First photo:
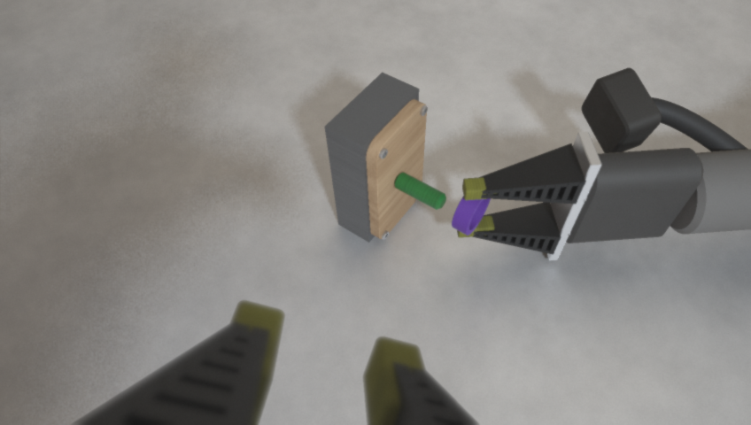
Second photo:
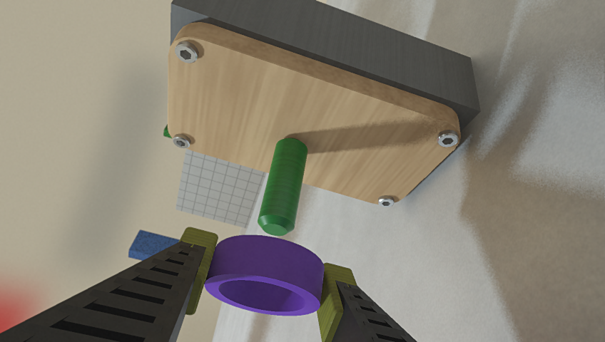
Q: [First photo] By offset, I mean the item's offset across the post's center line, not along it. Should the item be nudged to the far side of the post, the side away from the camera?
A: No

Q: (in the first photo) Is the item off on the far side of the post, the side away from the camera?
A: Yes

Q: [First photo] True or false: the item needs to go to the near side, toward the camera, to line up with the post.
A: True

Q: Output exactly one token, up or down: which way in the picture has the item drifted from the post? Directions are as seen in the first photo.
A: up

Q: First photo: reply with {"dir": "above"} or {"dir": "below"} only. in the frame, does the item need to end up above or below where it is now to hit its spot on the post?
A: {"dir": "below"}

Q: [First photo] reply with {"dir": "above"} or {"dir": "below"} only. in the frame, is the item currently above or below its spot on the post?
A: {"dir": "above"}
